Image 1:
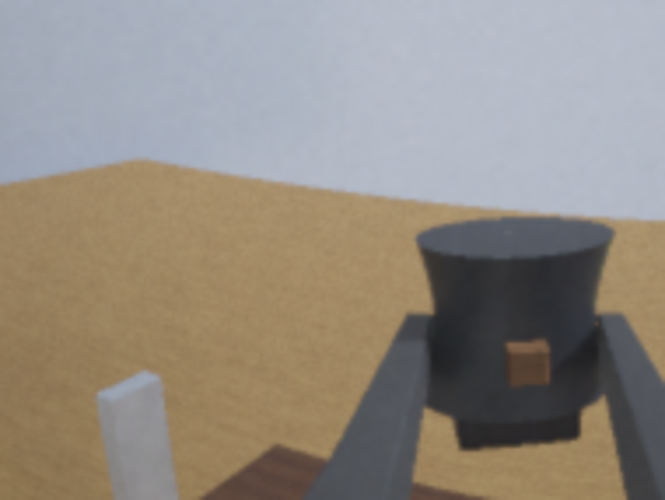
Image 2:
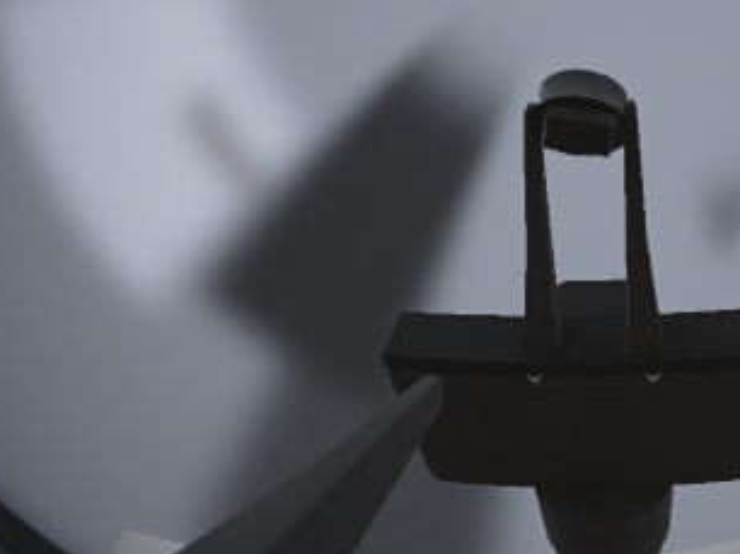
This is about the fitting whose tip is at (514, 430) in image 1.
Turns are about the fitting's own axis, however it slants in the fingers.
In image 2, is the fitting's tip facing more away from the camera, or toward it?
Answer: Toward

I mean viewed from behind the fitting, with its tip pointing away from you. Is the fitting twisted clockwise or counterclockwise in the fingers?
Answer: Counterclockwise

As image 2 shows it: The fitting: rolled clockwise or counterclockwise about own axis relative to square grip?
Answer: Clockwise

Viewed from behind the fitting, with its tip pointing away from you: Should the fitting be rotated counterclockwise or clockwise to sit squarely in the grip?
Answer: Clockwise

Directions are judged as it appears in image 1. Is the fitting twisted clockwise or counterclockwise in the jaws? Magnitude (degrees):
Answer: Counterclockwise, 10°
